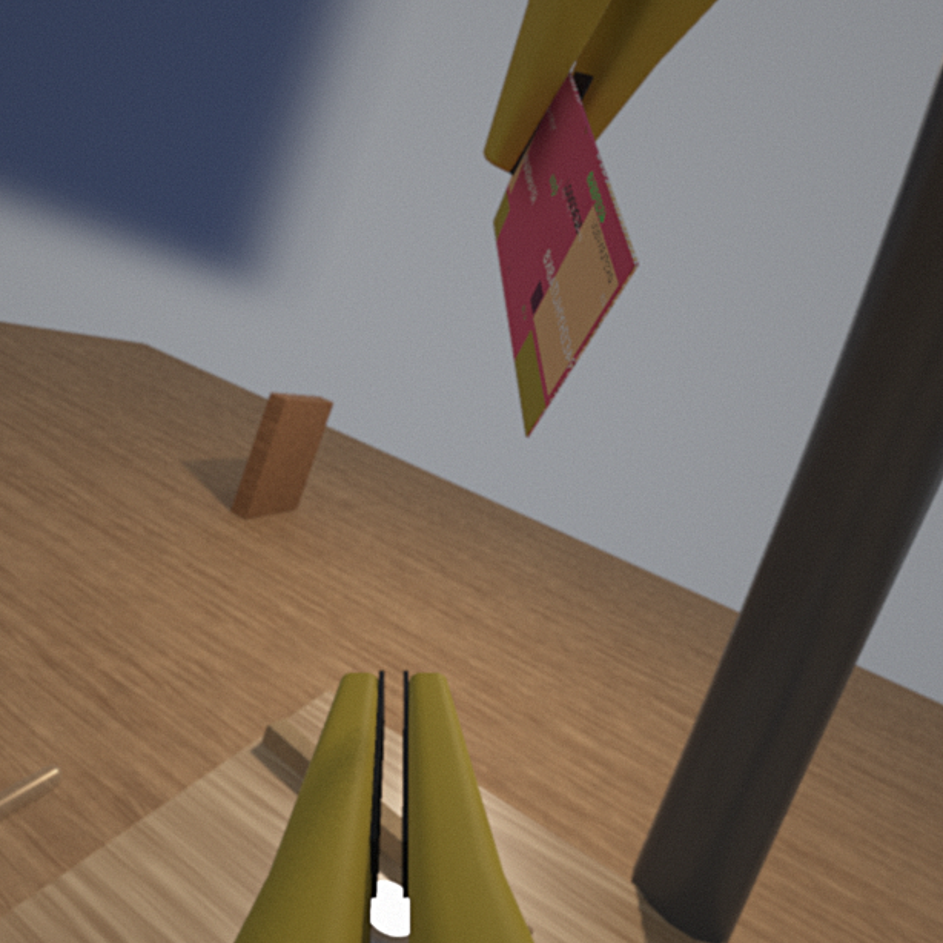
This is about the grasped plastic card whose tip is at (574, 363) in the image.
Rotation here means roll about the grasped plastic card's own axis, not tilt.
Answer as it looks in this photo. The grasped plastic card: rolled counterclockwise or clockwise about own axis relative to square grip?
Counterclockwise

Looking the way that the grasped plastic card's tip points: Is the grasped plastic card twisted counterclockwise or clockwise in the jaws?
Clockwise

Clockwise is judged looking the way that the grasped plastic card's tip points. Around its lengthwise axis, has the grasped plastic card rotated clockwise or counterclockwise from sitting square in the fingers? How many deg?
Clockwise, 13°

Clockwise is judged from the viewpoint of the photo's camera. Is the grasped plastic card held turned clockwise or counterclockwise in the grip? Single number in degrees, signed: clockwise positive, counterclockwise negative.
-13
